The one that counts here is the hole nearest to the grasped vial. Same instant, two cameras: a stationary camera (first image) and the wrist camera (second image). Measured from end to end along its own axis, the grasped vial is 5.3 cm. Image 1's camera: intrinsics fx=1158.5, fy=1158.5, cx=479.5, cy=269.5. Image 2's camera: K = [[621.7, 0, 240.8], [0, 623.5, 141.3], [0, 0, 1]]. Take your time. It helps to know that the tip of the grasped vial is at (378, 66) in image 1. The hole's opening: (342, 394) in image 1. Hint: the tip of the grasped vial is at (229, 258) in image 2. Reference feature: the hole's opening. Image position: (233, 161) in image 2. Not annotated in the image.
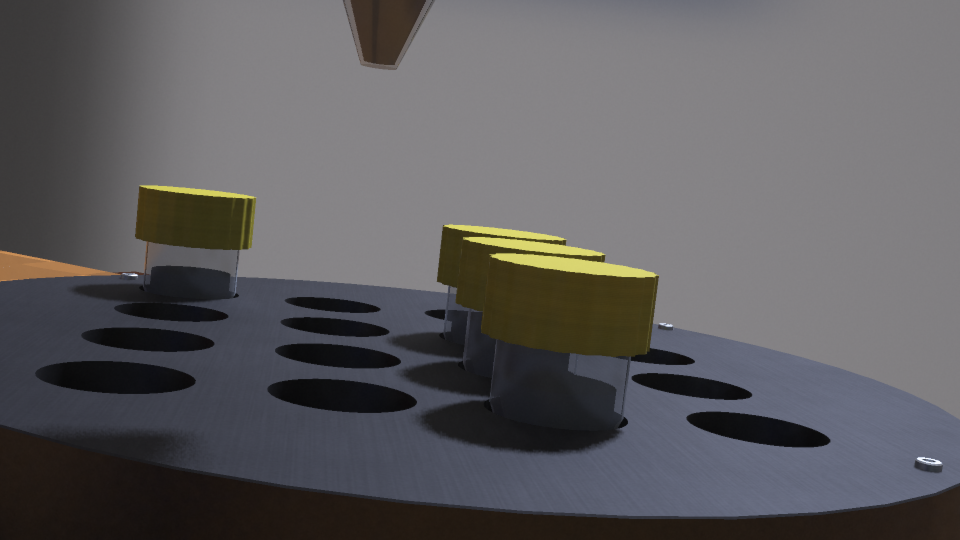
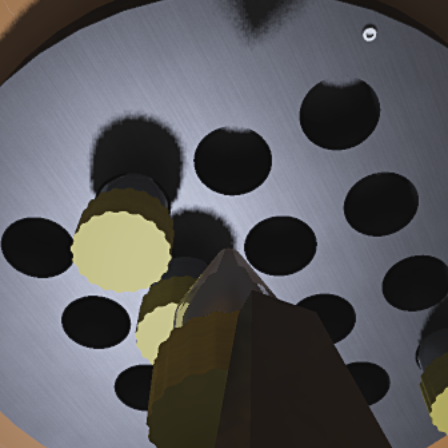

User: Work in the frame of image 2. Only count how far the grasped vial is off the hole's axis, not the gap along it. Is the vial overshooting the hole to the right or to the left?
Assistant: left
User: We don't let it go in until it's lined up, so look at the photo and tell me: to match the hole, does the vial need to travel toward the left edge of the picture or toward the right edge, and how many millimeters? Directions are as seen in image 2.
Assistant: Toward the right edge, 1.9 mm
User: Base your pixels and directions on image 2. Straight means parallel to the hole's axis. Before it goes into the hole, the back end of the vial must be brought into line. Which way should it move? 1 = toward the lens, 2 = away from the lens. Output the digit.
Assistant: 1
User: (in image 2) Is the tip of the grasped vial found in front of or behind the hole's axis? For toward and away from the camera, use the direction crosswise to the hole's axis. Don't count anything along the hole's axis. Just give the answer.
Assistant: in front
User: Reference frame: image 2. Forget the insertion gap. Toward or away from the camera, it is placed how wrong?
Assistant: Too much toward the camera
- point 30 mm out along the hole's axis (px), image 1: (358, 241)
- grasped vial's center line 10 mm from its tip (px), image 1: (385, 12)
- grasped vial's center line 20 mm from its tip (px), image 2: (229, 310)
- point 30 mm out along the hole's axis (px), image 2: (234, 205)
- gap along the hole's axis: 62.9 mm
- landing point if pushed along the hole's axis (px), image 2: (227, 153)
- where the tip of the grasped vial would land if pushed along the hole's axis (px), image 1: (344, 399)
